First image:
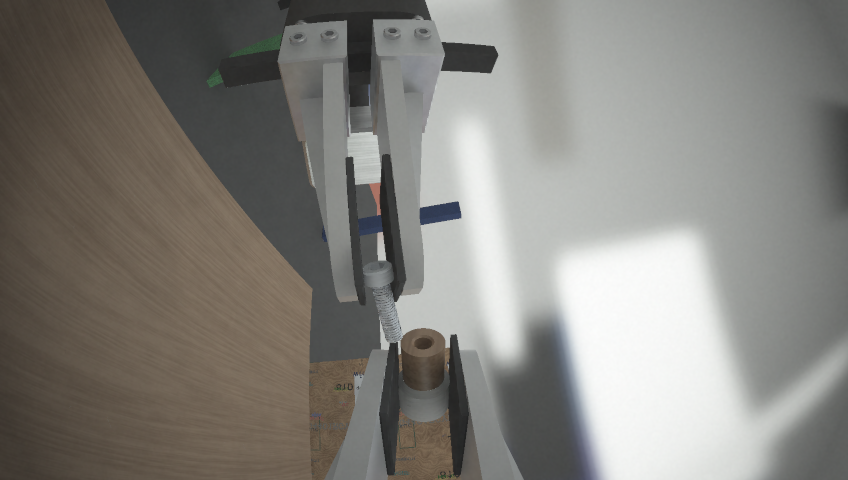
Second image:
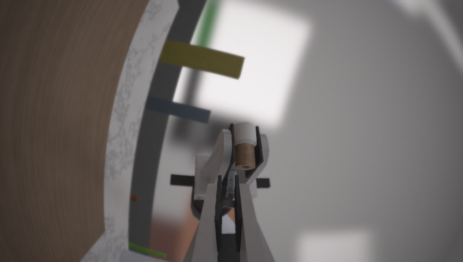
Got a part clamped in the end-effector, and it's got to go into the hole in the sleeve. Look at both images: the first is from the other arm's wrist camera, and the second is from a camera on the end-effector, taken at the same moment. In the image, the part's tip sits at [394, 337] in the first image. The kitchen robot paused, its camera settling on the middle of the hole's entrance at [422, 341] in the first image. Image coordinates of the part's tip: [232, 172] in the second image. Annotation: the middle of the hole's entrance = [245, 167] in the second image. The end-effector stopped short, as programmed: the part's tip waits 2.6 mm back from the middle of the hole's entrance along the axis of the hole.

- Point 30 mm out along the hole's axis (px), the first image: [420, 217]
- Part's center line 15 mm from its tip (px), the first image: [379, 279]
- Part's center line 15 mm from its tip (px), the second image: [228, 201]
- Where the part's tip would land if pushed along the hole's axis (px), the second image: [232, 167]
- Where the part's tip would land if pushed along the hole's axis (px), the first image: [395, 346]
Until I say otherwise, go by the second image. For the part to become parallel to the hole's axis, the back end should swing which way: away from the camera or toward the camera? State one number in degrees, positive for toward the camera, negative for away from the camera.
-4
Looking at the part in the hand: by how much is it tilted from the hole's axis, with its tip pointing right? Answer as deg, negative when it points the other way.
8
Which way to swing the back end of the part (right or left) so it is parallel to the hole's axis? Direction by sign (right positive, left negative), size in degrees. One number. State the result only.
8
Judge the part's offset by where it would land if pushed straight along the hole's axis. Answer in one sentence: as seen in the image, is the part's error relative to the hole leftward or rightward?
Its error is leftward.
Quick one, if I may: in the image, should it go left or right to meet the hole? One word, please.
right
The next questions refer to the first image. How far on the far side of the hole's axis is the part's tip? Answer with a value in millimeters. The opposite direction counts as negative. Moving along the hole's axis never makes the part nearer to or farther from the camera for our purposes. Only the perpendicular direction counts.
-1.1
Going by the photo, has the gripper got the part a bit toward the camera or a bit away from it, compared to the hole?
A bit toward the camera, 1.1 mm.
